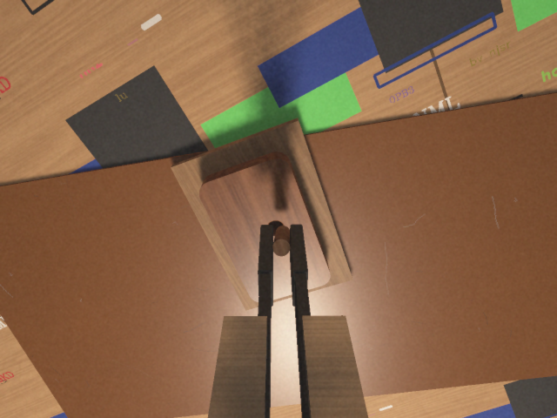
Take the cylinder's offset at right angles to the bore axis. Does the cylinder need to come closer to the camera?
No.
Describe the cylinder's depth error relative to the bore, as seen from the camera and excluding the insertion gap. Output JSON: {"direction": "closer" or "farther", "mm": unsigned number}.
{"direction": "closer", "mm": 2}
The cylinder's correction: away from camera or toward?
Away from the camera.
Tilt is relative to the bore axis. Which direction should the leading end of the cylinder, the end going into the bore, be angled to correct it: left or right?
left
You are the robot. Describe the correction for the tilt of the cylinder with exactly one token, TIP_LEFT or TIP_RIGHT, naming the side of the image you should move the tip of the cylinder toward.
TIP_LEFT
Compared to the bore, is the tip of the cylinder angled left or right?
Right.
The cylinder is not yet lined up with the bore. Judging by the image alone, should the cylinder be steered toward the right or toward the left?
Toward the left
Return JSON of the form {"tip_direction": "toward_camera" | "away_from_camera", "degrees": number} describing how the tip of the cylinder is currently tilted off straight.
{"tip_direction": "away_from_camera", "degrees": 19}
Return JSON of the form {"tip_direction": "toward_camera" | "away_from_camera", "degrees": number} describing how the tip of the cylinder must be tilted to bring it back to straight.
{"tip_direction": "toward_camera", "degrees": 19}
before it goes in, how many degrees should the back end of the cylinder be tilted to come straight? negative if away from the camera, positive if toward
-19°
